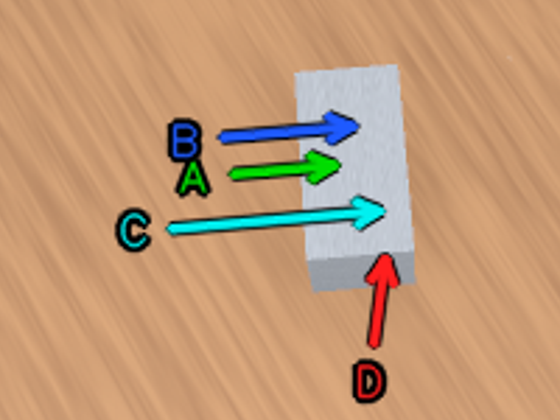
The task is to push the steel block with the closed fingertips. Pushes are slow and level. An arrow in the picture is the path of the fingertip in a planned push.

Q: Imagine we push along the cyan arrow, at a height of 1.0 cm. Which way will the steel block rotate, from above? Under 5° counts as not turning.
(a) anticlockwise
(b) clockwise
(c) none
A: a
